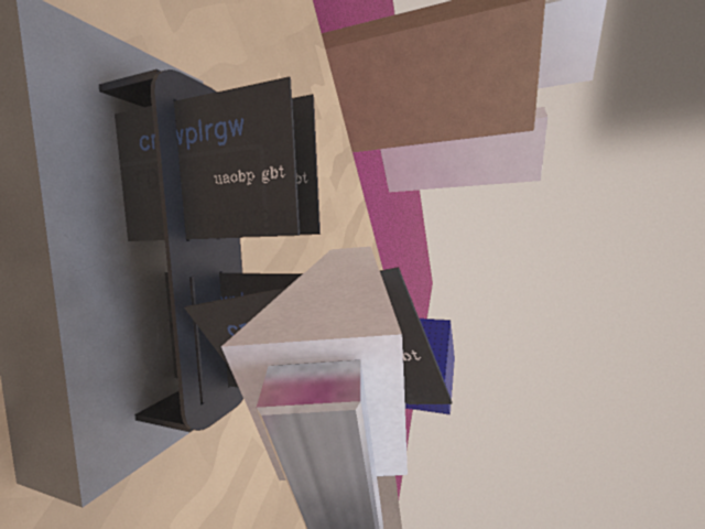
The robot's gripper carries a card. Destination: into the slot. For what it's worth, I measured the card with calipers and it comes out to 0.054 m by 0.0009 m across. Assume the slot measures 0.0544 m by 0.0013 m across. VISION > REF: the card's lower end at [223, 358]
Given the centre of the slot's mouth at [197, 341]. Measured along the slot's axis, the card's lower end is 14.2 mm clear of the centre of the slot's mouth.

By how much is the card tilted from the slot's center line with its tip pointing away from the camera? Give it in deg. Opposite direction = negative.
+9
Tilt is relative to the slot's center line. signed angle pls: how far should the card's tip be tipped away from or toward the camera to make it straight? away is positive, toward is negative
-9°
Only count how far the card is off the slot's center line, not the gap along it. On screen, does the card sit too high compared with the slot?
No
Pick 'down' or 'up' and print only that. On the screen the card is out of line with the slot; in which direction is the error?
down
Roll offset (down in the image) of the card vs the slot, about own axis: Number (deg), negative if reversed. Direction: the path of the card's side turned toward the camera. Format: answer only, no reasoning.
+26
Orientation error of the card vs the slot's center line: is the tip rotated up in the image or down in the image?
Down
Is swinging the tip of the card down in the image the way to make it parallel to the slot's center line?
No
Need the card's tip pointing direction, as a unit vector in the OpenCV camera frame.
[-0.88, 0.17, 0.44]
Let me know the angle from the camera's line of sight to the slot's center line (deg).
46°
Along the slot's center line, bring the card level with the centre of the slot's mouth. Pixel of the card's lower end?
[196, 355]
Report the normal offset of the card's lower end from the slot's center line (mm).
5.8 mm
